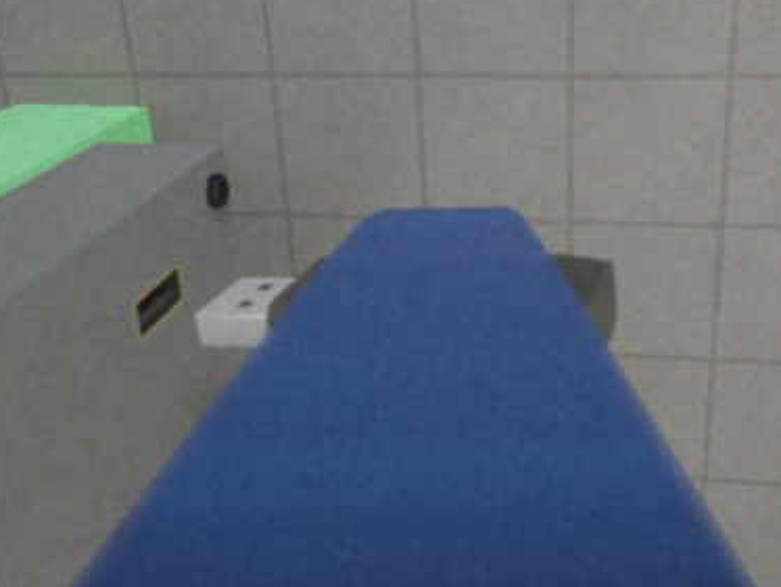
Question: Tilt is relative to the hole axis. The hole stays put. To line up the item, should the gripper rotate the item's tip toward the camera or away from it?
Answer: Rotate the tip 10° toward the camera.
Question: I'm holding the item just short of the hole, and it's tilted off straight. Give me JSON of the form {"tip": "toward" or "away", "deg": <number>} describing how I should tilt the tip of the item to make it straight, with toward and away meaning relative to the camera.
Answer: {"tip": "toward", "deg": 10}
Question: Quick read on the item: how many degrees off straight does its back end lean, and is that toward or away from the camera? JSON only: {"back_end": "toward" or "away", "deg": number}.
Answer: {"back_end": "toward", "deg": 10}
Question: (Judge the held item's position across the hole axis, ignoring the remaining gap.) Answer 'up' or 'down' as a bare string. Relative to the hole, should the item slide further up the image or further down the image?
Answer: up
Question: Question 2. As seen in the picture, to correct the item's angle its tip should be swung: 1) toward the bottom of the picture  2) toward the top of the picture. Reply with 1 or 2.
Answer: 2
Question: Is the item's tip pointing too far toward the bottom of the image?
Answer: Yes
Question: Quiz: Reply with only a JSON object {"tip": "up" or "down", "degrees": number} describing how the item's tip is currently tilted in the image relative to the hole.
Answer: {"tip": "down", "degrees": 2}
